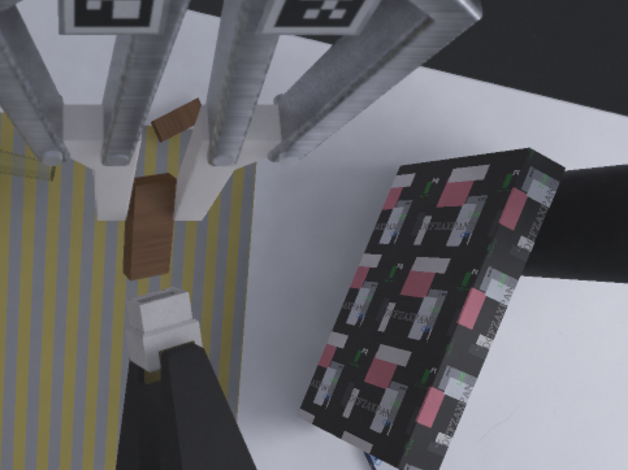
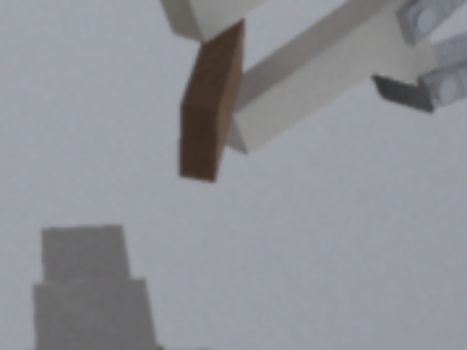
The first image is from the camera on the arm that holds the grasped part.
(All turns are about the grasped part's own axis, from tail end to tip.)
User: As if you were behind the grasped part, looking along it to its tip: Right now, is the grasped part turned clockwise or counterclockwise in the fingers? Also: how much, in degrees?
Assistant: Counterclockwise, 21°
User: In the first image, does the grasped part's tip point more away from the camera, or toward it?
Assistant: Away
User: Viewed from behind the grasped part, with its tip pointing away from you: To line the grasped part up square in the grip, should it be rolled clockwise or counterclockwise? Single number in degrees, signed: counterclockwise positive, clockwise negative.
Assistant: -21
